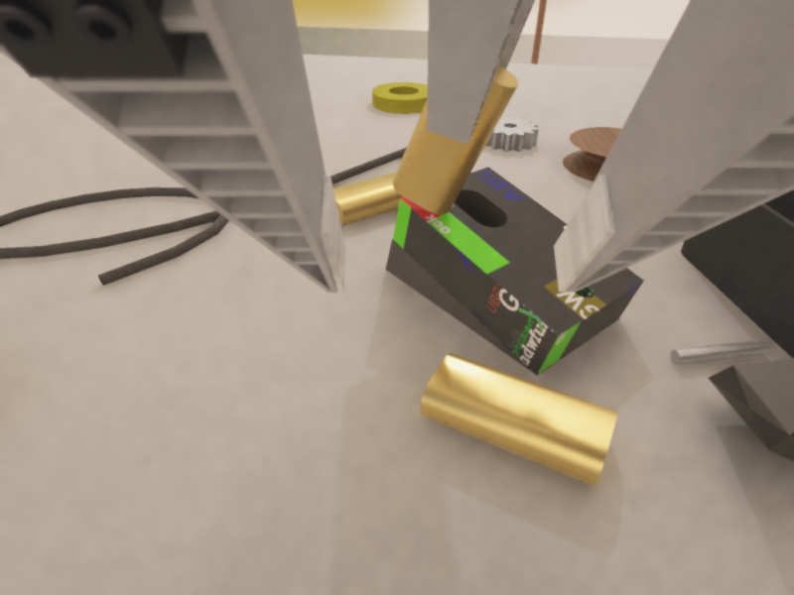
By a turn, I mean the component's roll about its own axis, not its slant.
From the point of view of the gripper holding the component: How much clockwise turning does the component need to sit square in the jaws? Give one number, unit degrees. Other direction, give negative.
0
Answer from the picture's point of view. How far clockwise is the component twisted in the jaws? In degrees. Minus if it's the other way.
0
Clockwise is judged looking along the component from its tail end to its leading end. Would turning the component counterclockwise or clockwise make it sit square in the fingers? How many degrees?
0 degrees
